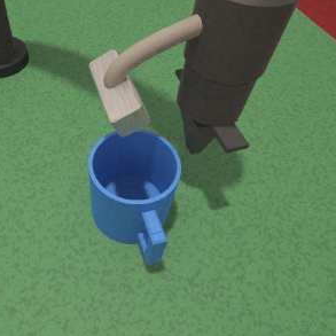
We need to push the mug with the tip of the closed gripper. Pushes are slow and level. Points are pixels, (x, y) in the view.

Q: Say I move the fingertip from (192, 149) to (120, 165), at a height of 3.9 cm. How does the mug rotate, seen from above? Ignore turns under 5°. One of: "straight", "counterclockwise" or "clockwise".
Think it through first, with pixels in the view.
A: In the view, it goes mostly left.
The center of mass is at (133, 195).
The push's line passes above the center of mass.
Pushing left, above the center of mass, turns it counterclockwise.
Answer: counterclockwise
